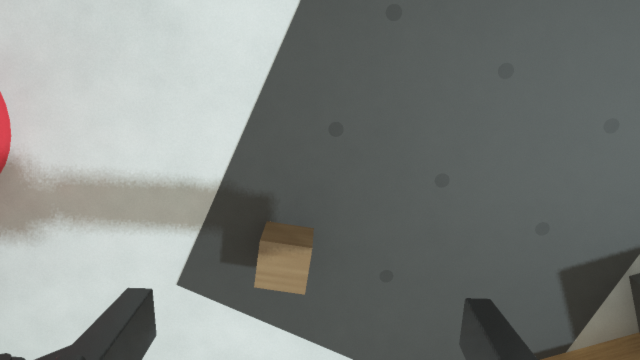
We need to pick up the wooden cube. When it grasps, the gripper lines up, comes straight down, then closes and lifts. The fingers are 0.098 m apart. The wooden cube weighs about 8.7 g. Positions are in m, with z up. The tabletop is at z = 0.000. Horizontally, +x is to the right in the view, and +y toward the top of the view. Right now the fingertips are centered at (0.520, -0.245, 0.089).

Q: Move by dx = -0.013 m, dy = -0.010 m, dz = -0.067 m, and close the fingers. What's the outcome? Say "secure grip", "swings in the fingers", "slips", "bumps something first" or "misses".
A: secure grip
